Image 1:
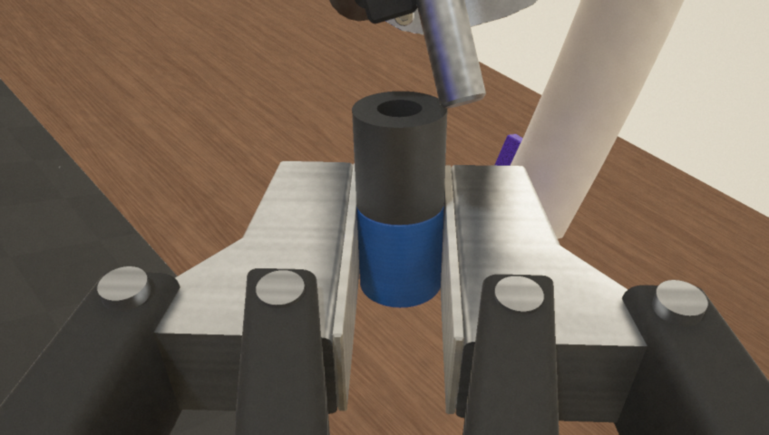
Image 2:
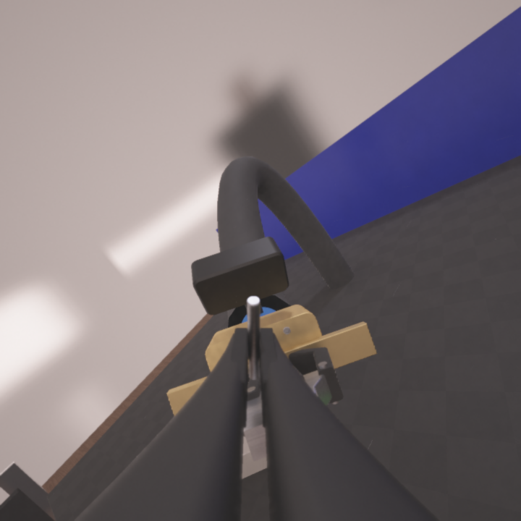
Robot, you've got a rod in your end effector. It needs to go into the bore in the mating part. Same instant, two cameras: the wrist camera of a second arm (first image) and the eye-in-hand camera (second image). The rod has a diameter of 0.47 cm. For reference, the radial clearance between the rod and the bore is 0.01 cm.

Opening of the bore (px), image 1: x=399, y=108
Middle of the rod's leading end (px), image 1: x=463, y=103
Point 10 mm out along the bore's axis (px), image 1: x=399, y=15
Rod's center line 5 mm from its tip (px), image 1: x=452, y=54
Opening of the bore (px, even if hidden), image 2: x=271, y=383
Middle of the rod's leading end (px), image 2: x=254, y=375
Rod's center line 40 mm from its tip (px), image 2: x=253, y=307
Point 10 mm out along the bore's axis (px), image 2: x=264, y=361
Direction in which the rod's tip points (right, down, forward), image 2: [0.00, 0.84, 0.54]
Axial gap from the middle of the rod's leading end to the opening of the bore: 2.7 mm
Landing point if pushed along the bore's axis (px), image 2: x=255, y=381
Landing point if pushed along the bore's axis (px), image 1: x=462, y=128
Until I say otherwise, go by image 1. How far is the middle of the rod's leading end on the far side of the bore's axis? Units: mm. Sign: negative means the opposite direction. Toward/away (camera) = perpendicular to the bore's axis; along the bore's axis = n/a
-5.2
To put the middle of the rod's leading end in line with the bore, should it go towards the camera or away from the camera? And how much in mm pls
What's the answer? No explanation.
Away, 5.2 mm
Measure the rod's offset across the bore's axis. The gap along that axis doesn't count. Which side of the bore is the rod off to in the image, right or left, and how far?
Right, 6.7 mm
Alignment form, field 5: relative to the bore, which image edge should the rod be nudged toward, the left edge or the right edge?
Left edge
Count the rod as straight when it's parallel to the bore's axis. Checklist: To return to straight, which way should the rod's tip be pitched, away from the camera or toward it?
The tip should be pitched 27° away from the camera.
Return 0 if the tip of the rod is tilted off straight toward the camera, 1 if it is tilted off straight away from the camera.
0
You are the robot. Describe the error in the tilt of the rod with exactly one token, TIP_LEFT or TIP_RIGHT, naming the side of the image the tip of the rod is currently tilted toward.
TIP_RIGHT
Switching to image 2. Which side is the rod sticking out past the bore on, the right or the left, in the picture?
left
